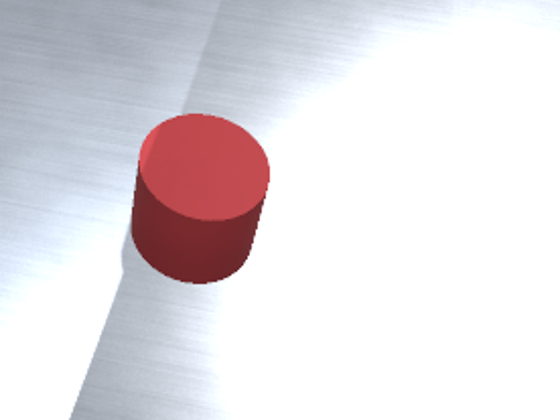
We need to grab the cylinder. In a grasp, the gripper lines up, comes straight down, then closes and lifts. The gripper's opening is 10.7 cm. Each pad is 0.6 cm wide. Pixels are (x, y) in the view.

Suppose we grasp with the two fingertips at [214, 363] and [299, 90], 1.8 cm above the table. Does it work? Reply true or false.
false
